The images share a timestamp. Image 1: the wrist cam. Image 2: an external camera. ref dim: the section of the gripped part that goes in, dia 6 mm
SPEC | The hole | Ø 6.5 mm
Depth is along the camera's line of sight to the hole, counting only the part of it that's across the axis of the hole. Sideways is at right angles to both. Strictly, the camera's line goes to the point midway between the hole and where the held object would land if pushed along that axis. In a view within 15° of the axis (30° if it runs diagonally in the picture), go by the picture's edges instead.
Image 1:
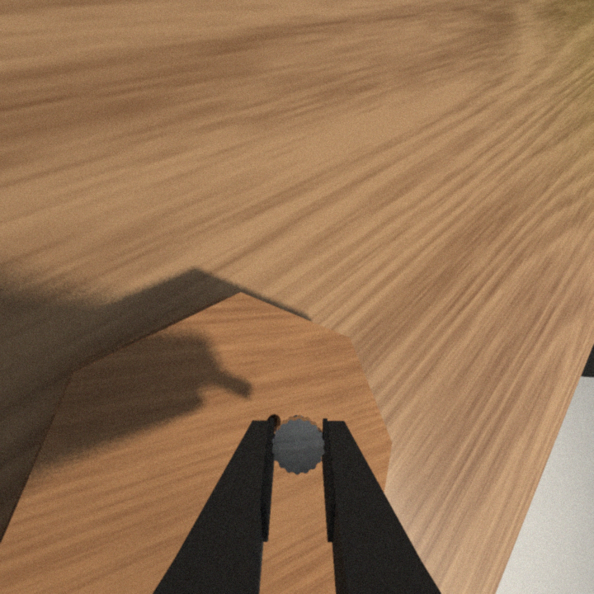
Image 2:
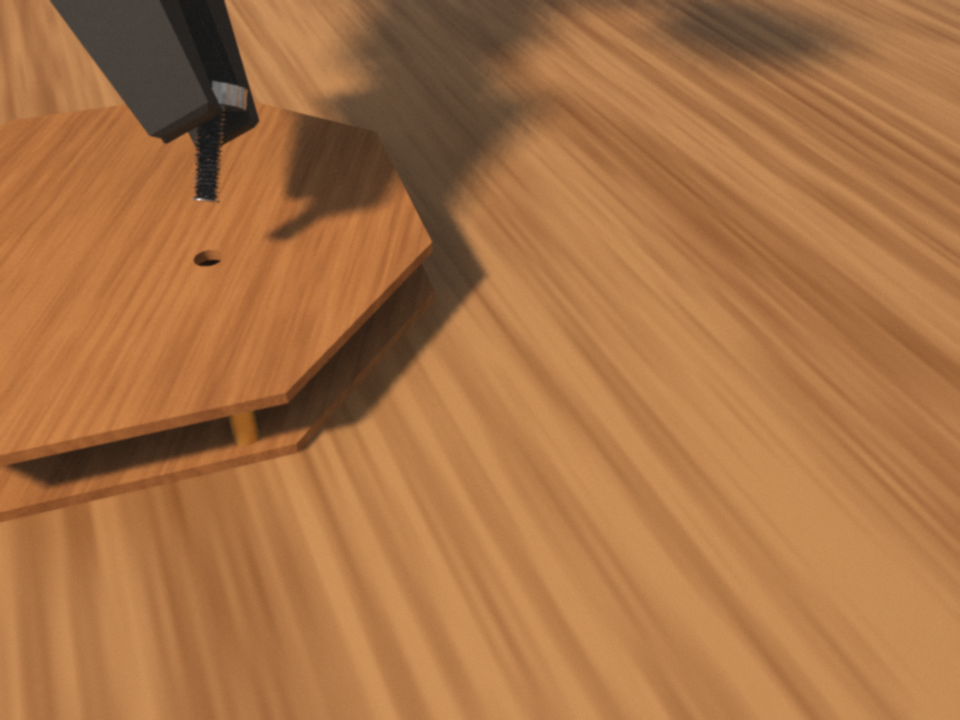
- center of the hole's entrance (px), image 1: (273, 423)
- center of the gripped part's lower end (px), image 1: (298, 423)
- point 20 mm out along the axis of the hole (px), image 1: (304, 436)
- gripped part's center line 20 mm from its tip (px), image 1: (298, 441)
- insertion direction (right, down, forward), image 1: [-0.56, 0.09, 0.82]
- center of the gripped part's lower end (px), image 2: (205, 201)
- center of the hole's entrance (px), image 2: (208, 258)
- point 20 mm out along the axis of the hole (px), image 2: (189, 180)
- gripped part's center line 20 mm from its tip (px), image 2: (211, 105)
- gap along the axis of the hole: 15.5 mm
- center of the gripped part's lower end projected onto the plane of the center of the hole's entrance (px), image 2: (219, 260)
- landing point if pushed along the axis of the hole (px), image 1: (274, 414)
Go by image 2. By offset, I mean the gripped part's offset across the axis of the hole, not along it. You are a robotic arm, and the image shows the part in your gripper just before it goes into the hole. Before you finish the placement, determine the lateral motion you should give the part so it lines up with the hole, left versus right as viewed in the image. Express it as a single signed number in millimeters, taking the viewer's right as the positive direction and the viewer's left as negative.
-2.3 mm
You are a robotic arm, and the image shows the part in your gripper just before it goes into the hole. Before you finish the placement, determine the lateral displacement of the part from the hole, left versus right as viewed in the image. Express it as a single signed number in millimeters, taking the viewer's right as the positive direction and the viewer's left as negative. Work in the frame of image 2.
+2.3 mm
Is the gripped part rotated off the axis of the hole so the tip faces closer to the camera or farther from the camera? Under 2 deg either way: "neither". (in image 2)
closer
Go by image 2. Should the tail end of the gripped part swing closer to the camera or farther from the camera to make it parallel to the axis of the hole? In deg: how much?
closer, 31.0 deg
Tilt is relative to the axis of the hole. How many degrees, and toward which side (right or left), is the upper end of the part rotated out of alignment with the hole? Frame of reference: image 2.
16.3° to the right
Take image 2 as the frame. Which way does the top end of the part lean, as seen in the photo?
Right
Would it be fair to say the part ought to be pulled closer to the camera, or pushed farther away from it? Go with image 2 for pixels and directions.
pushed
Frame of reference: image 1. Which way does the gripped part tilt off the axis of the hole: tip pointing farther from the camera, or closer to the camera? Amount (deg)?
farther, 32.1 deg
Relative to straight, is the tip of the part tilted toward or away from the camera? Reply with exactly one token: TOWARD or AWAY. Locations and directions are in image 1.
AWAY
